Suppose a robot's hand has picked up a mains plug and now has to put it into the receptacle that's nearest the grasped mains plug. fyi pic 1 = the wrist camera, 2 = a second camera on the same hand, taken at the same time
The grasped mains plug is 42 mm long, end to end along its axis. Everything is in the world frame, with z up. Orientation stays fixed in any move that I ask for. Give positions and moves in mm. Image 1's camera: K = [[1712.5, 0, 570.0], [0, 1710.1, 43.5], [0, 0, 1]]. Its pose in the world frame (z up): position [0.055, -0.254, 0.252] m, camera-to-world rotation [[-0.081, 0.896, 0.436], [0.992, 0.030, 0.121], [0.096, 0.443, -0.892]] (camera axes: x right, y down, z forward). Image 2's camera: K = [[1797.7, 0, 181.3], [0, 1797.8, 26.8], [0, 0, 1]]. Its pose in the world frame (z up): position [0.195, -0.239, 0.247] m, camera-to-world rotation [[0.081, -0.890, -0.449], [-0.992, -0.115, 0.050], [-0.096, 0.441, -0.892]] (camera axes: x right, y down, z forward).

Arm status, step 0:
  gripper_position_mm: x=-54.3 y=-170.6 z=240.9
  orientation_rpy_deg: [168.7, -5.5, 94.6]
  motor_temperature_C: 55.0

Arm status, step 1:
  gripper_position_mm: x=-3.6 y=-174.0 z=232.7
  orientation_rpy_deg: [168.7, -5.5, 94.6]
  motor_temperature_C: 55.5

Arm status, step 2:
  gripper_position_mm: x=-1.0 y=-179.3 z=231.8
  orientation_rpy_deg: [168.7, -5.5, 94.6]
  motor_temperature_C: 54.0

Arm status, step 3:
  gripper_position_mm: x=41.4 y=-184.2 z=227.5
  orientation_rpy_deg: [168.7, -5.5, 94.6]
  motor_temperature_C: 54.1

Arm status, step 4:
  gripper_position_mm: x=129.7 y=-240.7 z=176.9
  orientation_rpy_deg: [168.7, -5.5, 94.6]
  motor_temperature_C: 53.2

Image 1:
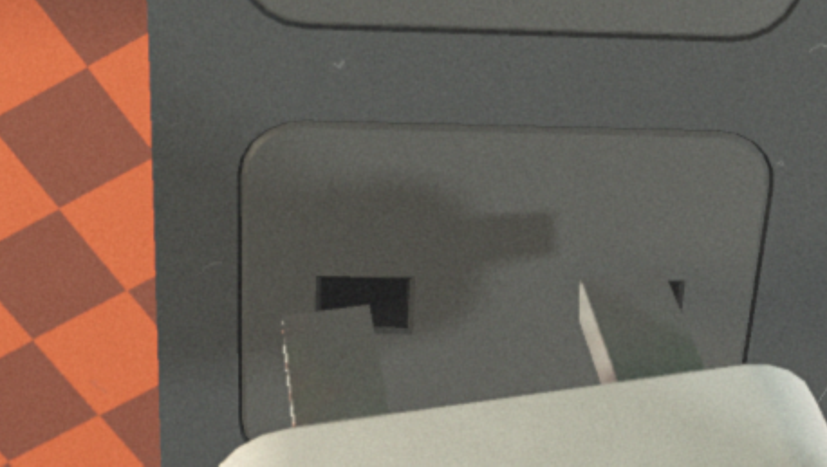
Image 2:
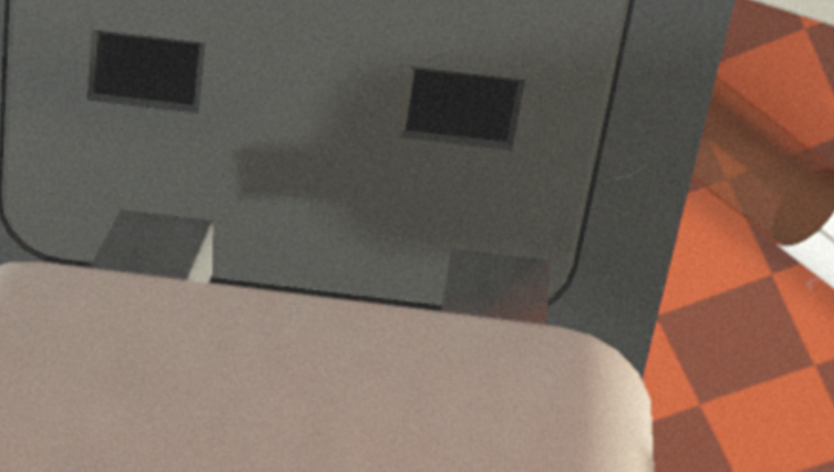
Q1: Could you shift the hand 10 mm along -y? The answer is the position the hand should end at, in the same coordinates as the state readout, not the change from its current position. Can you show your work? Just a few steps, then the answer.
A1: Now at x=129.7 y=-240.7 z=176.9
Move by x=0.0 y=-10.0 z=0.0
x: 129.7 + 0.0 = 129.7
y: -240.7 - 10.0 = -250.7
z: 176.9 + 0.0 = 176.9
Answer: x=129.7 y=-250.7 z=176.9

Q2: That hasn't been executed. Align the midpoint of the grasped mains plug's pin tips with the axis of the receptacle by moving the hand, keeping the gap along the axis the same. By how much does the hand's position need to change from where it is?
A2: x=6.8 y=3.0 z=0.0

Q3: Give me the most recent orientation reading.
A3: [168.7, -5.5, 94.6]
